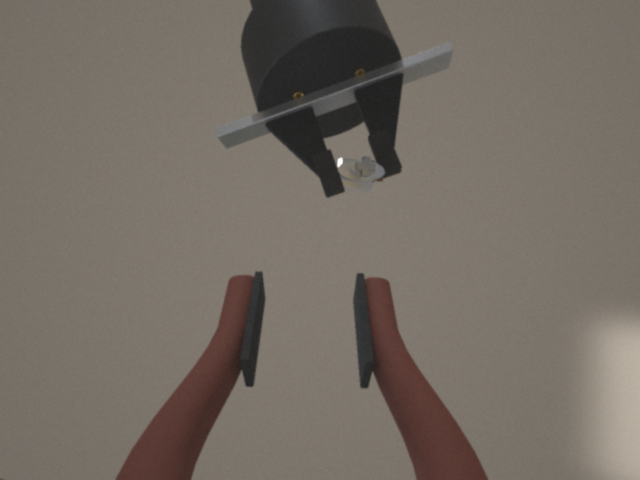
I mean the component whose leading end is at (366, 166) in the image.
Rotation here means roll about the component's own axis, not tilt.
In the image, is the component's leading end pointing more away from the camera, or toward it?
Toward

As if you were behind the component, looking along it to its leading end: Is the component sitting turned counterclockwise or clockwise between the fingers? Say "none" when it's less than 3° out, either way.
Counterclockwise
